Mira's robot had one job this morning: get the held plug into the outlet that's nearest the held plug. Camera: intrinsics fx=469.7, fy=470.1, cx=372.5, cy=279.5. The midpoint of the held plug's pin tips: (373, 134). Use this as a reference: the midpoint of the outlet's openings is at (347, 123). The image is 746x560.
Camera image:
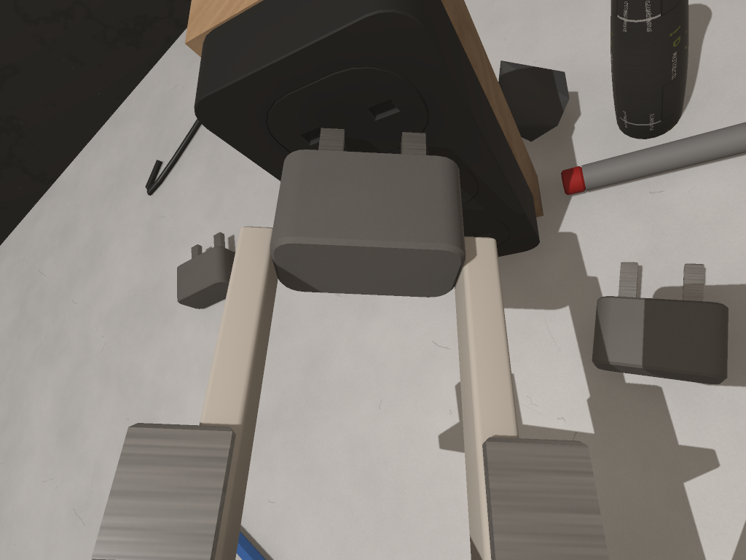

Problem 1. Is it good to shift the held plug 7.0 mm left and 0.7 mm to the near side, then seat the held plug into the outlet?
No. Tilt the held plug's tail end 3° right and 10° to the far side, pivoting on its tip. Turn it 31° counterclockwise, as seen from its tail end. Then make that move, and slide it straight in.

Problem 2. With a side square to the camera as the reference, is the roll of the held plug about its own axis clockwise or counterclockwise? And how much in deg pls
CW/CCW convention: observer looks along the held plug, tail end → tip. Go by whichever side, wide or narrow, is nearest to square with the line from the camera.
0°

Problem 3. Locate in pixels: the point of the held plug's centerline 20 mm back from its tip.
(370, 191)

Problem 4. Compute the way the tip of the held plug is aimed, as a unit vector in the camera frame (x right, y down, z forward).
[0.03, -0.87, 0.49]

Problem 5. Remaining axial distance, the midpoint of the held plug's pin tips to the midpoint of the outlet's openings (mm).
3.1 mm

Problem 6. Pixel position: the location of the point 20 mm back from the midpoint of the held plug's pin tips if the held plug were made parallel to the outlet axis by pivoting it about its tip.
(374, 199)

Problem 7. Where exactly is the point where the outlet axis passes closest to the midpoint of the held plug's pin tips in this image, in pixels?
(347, 133)

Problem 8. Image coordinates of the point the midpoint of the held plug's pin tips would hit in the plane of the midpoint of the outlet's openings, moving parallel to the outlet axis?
(373, 125)
